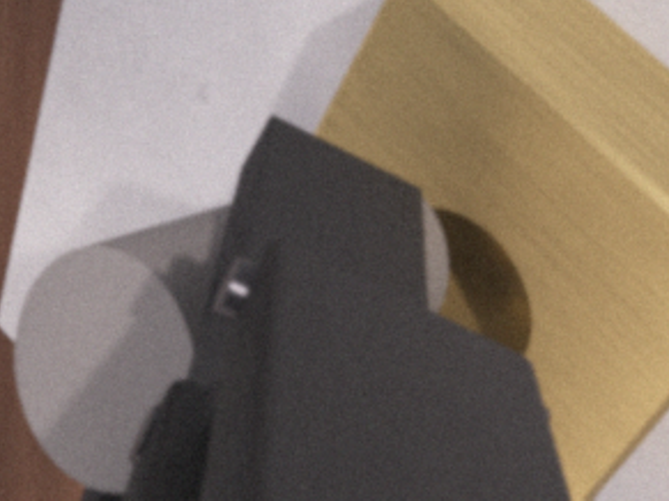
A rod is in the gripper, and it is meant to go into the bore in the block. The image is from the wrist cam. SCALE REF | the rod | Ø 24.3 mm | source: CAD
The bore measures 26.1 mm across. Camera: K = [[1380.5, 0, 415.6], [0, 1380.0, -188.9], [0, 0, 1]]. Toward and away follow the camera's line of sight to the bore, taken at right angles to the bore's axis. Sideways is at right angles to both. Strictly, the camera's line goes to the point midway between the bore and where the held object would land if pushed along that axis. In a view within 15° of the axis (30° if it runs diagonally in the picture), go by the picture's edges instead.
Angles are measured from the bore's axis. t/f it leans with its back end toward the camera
true
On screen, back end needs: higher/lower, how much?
Lower, 6°
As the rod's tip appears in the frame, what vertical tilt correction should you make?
Tip tilted up
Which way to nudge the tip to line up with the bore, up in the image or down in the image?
down
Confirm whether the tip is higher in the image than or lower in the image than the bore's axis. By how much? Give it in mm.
11 mm higher
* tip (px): (369, 257)
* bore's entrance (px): (455, 293)
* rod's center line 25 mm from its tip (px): (263, 301)
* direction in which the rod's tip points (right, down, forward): [0.48, 0.07, 0.87]
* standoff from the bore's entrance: 14 mm
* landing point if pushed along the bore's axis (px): (429, 213)
